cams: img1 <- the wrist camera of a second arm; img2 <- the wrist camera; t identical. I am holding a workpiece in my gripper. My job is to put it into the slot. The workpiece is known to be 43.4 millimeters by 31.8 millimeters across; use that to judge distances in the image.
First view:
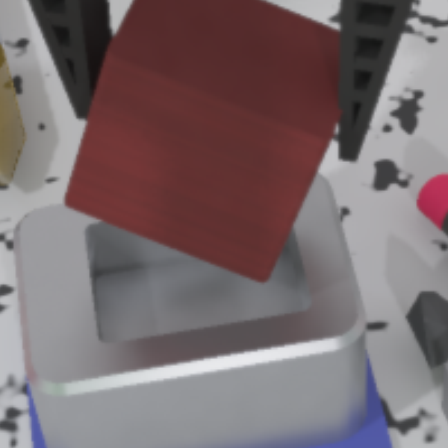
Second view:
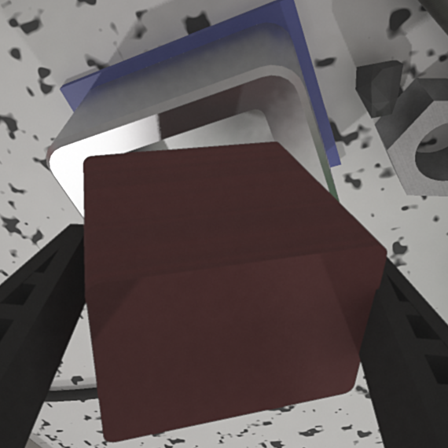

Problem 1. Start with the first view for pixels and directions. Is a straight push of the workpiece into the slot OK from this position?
Not yet. Tilt the workpiece's rear end 19° left, pivoting on its leading end. Turn it 24° counterclockwise, as seen from its rear end. Move the workpiece 5.1 mm to the near side. Then slide it straight in.
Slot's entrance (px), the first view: [195, 265]
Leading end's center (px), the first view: [185, 193]
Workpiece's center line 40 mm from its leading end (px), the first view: [239, 48]
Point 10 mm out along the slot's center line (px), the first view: [191, 235]
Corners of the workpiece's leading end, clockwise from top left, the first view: [109, 106], [301, 182], [267, 285], [60, 204]
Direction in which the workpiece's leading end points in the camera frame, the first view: [-0.30, 0.65, 0.70]
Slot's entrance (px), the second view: [201, 186]
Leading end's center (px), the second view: [186, 212]
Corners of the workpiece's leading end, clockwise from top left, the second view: [81, 156], [282, 140], [270, 257], [95, 281]
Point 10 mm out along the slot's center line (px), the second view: [197, 209]
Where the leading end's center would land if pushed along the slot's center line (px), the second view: [194, 171]
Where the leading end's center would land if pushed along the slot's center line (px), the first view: [192, 247]
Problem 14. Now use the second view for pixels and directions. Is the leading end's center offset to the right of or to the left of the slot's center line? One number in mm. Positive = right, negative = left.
-2.5
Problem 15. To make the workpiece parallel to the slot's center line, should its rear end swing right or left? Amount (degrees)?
Left, 17°
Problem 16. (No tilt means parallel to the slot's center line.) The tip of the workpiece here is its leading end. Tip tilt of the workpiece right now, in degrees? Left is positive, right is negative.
+17°
